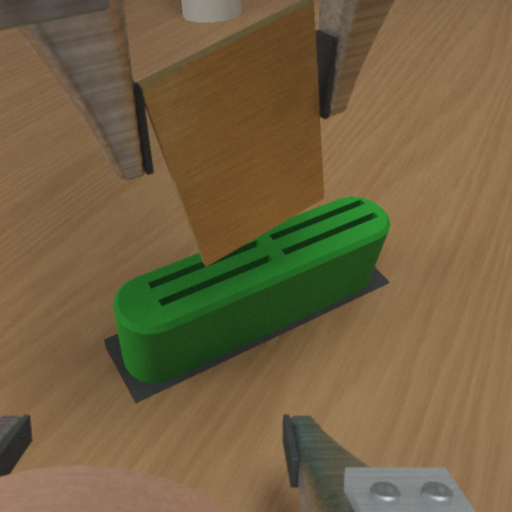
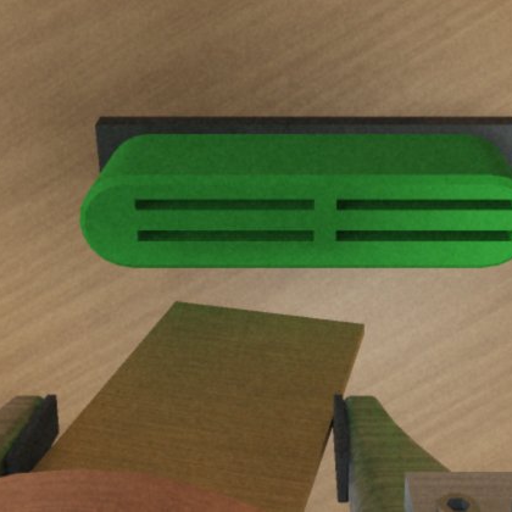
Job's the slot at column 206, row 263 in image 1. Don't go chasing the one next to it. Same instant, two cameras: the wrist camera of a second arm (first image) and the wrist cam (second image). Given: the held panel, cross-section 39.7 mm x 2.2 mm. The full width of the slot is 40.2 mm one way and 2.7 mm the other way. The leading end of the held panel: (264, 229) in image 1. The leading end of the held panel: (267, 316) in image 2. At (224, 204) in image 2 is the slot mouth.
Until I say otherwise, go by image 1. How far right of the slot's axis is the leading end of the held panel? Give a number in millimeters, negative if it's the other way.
17

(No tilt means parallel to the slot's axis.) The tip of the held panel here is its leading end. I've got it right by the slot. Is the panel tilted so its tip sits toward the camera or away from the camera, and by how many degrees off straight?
Tip away from the camera, 5.5°

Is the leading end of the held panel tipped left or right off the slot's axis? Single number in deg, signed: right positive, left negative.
12.7

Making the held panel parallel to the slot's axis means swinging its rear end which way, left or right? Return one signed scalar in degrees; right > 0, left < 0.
12.7
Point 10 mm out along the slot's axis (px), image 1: (206, 242)
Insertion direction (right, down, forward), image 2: [0.00, -0.37, 0.93]
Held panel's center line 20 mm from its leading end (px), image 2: (237, 368)
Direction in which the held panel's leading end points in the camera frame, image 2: [0.23, -0.31, 0.92]
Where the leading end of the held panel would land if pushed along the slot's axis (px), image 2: (272, 262)

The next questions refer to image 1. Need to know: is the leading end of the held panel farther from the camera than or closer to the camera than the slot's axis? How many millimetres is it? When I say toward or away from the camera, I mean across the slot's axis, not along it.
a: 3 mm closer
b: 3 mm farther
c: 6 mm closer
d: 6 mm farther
c

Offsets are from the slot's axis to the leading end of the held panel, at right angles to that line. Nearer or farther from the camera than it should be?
nearer
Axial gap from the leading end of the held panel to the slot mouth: 24 mm
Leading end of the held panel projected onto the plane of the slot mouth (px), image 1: (257, 282)
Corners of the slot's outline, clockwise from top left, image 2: (134, 199), (314, 199), (314, 210), (135, 210)
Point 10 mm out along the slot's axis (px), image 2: (220, 223)

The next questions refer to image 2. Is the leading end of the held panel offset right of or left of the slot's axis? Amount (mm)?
13 mm right

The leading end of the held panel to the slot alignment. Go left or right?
Left
